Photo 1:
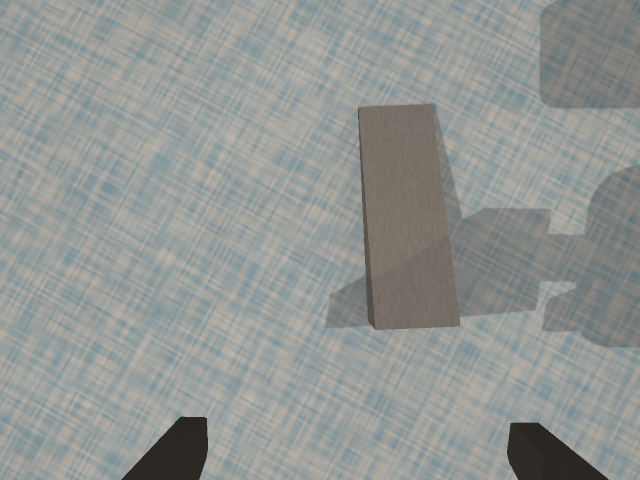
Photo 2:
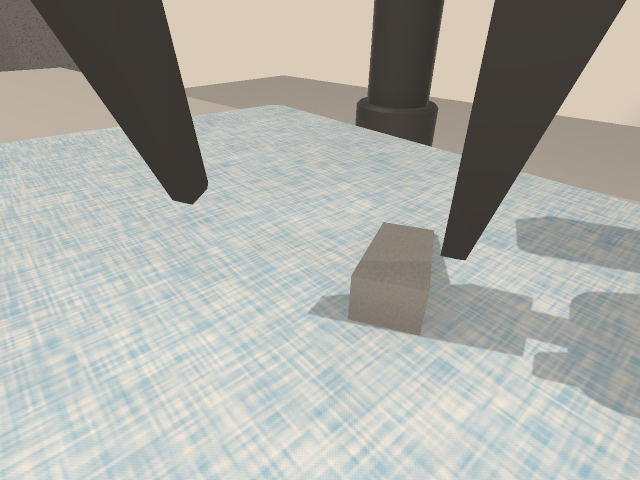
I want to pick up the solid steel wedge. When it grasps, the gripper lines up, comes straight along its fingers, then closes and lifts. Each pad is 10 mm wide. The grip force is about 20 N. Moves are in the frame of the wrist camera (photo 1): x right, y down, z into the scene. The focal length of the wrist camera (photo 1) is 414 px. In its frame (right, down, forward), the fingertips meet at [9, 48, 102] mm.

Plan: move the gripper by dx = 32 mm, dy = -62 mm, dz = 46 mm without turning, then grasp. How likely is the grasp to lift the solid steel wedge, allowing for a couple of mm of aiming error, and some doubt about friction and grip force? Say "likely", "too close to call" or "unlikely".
too close to call

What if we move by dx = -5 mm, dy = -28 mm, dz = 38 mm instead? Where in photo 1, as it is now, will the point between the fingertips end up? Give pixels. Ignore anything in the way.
[332, 299]

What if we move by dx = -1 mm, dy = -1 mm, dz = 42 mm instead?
[345, 375]

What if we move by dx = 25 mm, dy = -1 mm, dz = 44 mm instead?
[417, 374]

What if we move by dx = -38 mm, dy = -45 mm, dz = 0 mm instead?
[203, 253]

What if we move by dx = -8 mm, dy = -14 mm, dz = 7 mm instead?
[325, 370]

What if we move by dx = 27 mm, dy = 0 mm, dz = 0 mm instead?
[467, 435]
